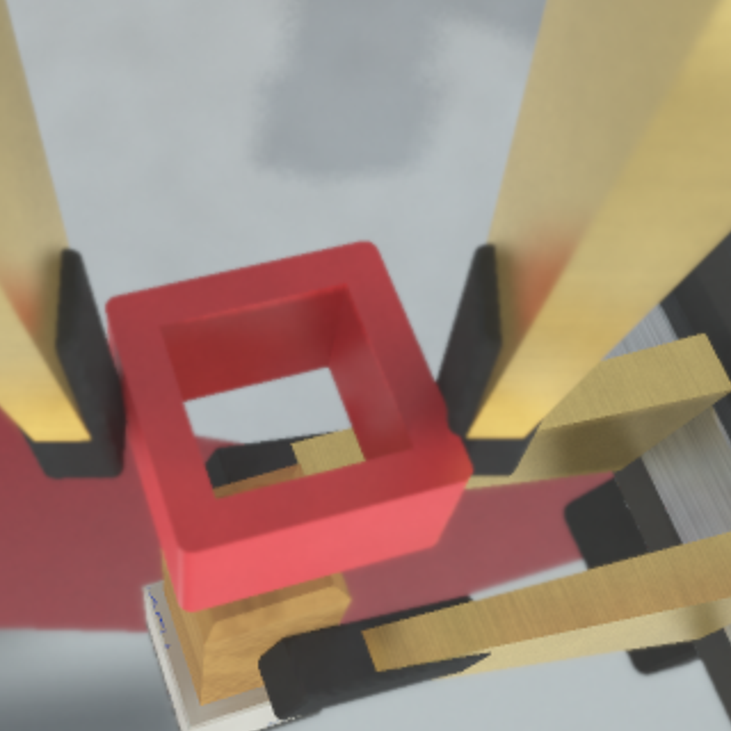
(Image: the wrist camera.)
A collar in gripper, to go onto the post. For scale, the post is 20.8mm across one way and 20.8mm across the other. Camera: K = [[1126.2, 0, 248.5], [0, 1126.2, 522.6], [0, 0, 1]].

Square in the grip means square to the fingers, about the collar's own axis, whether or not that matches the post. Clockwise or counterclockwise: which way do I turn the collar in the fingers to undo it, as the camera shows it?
clockwise

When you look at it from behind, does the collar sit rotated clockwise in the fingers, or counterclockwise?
counterclockwise

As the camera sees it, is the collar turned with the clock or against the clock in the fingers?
against

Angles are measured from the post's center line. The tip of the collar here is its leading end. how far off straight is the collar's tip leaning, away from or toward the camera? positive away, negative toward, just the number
-4.1°

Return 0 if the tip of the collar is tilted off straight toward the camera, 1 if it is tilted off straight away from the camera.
0

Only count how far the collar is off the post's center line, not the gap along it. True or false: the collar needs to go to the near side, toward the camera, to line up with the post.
True

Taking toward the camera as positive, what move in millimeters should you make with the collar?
7.2 mm

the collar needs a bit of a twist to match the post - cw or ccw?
ccw

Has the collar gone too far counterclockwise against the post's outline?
No
